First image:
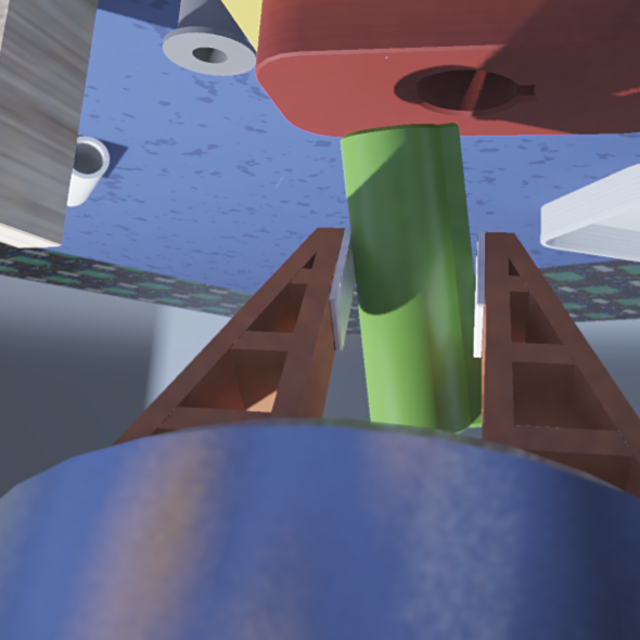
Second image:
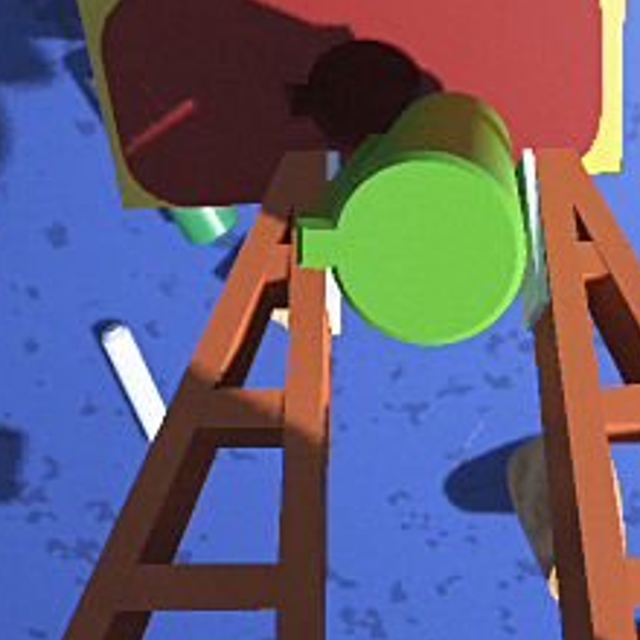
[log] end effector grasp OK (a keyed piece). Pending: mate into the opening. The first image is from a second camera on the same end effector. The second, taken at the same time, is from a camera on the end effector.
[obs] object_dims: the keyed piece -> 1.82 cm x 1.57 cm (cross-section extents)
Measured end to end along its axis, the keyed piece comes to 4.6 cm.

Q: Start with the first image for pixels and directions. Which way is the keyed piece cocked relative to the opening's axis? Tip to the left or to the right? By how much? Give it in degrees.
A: left, 9 deg
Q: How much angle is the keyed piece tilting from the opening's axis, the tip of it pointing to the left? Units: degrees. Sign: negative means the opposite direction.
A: +9
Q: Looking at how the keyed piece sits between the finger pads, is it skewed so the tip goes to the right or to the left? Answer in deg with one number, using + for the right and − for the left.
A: -8
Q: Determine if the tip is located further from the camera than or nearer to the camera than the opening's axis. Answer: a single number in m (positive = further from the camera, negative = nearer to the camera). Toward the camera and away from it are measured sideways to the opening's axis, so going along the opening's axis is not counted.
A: -0.0037
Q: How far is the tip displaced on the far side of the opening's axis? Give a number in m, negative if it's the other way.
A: -0.0037
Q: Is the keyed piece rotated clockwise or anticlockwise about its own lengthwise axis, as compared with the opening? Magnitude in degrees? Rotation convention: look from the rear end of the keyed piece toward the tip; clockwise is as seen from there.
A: clockwise, 4 deg
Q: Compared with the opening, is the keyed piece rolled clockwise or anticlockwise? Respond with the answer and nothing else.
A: clockwise
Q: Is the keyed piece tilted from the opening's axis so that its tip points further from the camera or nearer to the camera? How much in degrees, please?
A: nearer, 16 deg
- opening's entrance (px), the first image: [466, 94]
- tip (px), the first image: [390, 130]
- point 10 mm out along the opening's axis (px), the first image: [464, 154]
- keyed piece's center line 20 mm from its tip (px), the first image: [404, 260]
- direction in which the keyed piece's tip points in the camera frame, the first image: [-0.11, -0.99, -0.04]
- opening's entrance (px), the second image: [363, 97]
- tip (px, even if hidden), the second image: [449, 150]
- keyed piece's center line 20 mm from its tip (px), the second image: [441, 181]
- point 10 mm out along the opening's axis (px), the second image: [363, 127]
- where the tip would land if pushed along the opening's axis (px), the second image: [444, 125]
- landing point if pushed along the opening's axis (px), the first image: [393, 82]
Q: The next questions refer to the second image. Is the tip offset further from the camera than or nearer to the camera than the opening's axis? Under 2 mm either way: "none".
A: further
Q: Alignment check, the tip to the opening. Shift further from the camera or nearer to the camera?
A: nearer
